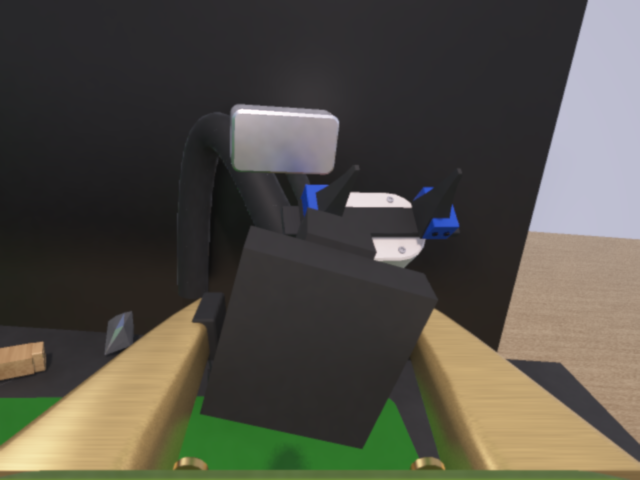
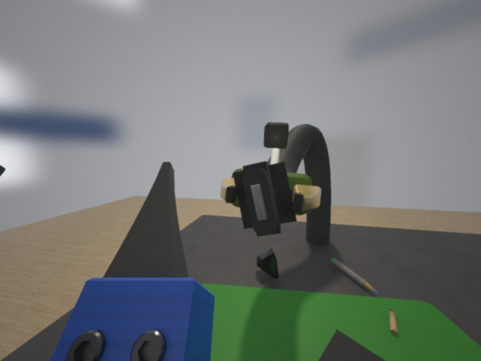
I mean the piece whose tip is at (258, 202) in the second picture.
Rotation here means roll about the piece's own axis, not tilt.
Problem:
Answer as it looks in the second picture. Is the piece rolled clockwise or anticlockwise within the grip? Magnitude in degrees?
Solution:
Anticlockwise, 17°
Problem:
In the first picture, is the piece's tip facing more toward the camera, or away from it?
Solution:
Away
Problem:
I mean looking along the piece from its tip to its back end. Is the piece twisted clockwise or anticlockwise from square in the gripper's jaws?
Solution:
Anticlockwise
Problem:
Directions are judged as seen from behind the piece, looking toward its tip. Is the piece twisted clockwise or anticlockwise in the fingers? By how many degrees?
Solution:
Clockwise, 17°
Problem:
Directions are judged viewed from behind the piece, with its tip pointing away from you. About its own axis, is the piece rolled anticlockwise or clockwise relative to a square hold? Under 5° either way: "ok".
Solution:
Clockwise
